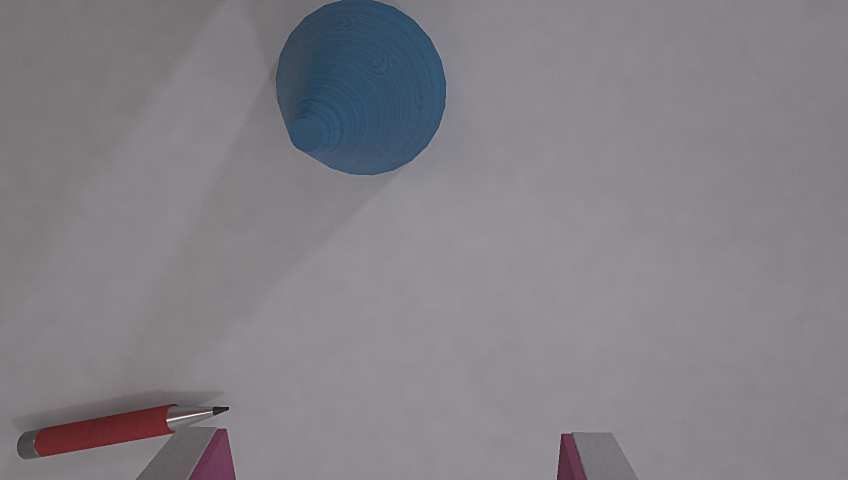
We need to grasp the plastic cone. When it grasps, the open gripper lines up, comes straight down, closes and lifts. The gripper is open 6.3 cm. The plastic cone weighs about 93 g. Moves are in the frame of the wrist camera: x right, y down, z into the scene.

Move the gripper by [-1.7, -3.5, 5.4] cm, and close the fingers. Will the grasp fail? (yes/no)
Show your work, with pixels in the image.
Open fingertips: [240, 268] and [453, 268]
Their height above the table: 6.4 cm
Way in: clear.
Between the pads: nothing. They close 2.4 cm to the side of it.
Answer: yes

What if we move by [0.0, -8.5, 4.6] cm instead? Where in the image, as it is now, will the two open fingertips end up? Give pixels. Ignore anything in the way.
[290, 91] and [516, 88]
